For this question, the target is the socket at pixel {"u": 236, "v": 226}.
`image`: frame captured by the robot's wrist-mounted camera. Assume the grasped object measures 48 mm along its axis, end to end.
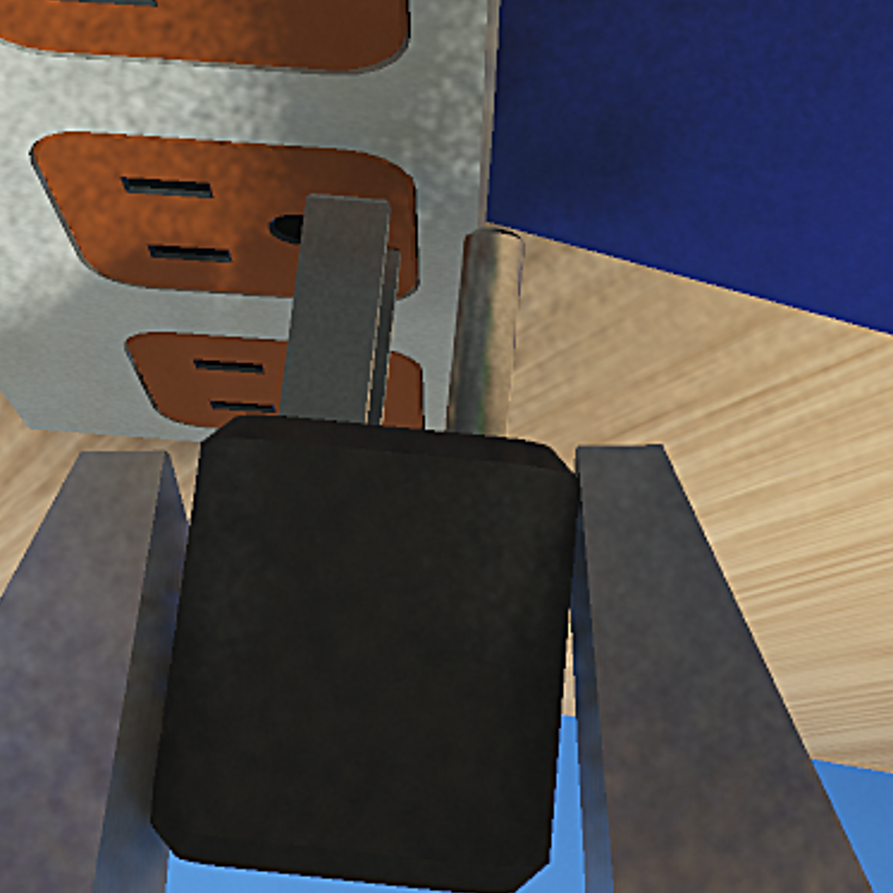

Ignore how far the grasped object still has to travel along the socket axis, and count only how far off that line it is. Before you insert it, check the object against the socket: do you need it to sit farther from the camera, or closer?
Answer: Farther

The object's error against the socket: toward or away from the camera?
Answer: Toward

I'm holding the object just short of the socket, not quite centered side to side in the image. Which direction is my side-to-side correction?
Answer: Leftward.

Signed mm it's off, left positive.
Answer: -15.3 mm

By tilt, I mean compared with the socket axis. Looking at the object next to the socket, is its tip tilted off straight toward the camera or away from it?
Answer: Its tip is tilted off toward the camera.

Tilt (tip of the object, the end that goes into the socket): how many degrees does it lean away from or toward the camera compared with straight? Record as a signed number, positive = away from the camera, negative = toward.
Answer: -10°

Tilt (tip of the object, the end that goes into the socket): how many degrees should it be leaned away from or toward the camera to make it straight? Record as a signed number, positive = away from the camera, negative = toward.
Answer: 10°
